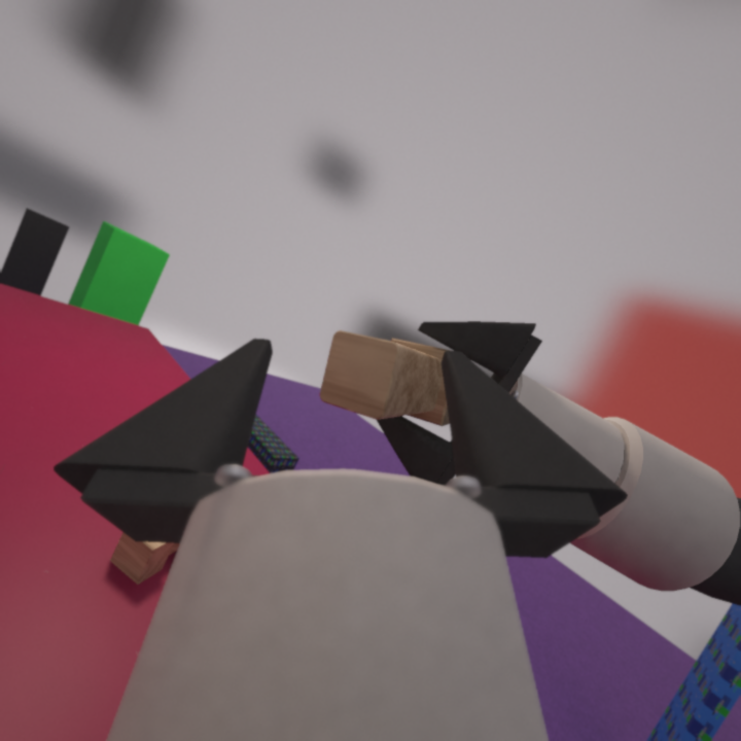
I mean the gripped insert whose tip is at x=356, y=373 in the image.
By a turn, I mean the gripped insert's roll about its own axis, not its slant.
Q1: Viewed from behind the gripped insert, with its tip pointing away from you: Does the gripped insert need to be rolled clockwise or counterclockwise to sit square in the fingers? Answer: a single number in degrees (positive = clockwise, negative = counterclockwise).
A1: -17
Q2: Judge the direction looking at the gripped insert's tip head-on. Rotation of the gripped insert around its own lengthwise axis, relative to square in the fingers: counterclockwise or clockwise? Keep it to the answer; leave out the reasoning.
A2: counterclockwise
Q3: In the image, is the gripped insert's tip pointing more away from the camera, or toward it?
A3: toward
